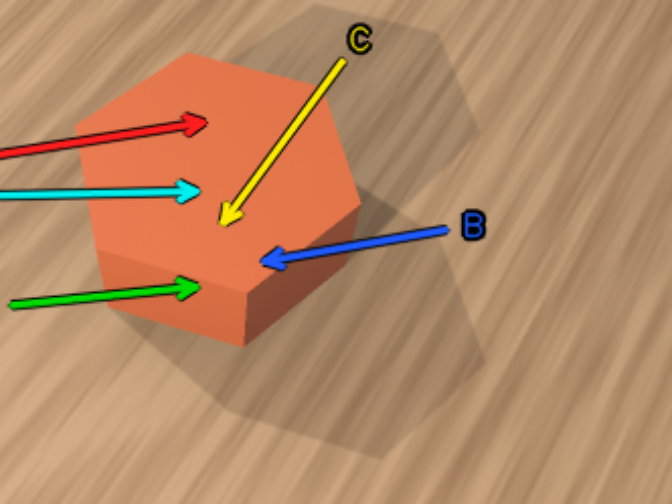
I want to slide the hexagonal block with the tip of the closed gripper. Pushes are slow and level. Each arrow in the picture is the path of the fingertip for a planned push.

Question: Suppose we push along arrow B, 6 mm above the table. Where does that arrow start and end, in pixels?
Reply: From (445, 229) to (265, 261)

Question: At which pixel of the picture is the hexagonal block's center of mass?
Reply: (214, 197)

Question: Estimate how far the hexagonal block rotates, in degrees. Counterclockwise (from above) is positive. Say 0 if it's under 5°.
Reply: -23
